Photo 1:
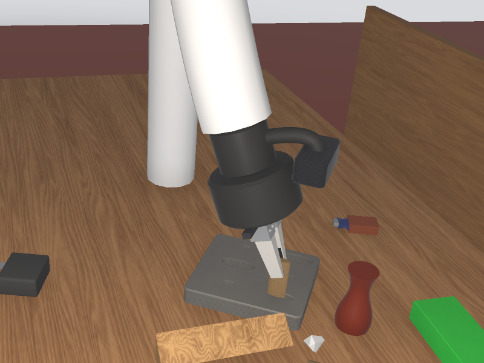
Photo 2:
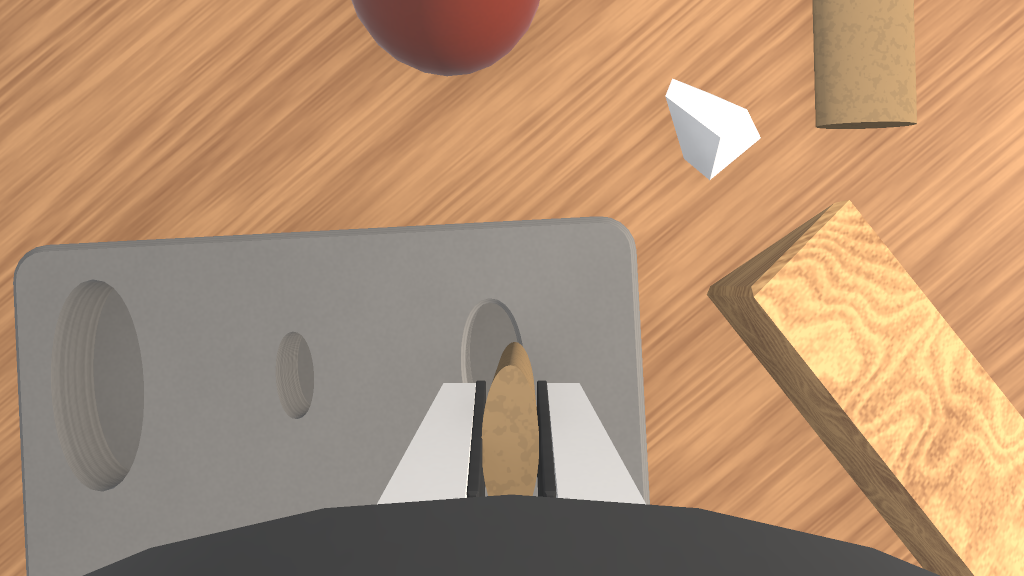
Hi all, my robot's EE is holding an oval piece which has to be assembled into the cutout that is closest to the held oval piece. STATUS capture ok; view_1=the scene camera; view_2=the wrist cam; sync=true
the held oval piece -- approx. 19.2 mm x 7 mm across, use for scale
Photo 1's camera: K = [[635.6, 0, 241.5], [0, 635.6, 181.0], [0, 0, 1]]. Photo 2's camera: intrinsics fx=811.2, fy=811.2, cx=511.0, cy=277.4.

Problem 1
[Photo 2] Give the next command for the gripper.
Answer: Roll the oval piece 3° counterclockwise, as seen from its back end. Shift the oval piece 3.8 mm left and 5.3 mm toward the top of the picture. Then slide it straight in.
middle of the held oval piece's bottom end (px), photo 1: (276, 294)
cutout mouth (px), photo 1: (281, 295)
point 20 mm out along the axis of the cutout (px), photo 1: (284, 279)
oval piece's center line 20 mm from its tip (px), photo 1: (278, 278)
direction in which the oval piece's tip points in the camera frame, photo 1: [-0.09, 0.88, 0.46]
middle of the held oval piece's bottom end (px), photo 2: (514, 397)
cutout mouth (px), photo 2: (492, 365)
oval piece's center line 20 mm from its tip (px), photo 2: (512, 416)
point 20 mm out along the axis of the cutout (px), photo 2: (488, 378)
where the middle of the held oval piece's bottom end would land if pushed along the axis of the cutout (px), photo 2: (514, 395)
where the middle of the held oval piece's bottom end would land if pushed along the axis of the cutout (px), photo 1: (275, 296)
